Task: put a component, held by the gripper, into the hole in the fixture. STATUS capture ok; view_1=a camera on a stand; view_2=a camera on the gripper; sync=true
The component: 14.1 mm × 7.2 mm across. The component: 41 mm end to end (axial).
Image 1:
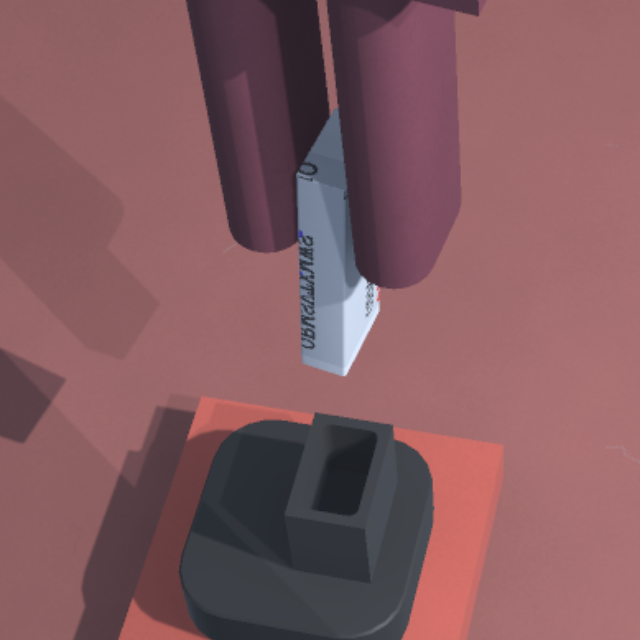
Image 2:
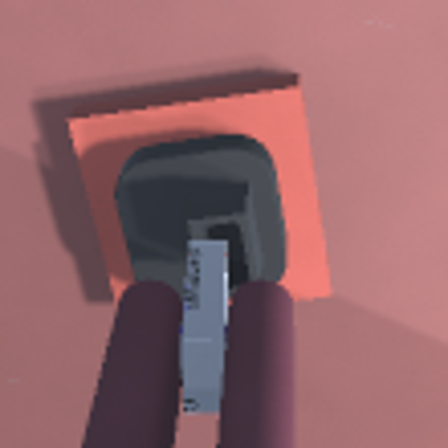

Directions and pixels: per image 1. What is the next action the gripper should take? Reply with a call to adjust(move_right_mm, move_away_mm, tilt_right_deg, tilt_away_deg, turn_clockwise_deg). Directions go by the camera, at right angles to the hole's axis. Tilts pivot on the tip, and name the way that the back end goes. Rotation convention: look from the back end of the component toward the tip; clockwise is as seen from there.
adjust(-2.6, -8.6, -4, -1, -9)
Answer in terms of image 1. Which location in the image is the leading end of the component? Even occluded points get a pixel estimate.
[340, 336]
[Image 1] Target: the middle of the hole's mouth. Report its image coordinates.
[339, 469]
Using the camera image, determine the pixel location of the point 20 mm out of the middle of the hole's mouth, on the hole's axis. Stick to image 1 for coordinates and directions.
[330, 396]
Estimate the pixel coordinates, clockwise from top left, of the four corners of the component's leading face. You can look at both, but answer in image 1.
[336, 295], [380, 309], [345, 377], [300, 363]
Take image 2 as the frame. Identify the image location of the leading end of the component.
[208, 271]
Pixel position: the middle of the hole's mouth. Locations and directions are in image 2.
[224, 256]
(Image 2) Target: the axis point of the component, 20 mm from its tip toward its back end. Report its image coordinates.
[206, 319]
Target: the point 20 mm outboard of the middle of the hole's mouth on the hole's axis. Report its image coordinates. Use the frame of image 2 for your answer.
[219, 301]
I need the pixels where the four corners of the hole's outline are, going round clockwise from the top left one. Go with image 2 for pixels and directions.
[197, 227], [239, 221], [251, 285], [210, 290]
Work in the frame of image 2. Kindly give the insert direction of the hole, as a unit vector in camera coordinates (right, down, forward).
[0.00, -0.49, 0.87]
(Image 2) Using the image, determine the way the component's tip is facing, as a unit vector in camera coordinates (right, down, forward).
[-0.05, -0.44, 0.90]
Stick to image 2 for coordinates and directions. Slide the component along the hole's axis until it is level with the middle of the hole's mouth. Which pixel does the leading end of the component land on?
[215, 221]
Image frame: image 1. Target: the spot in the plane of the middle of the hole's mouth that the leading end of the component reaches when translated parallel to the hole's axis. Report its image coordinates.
[350, 422]
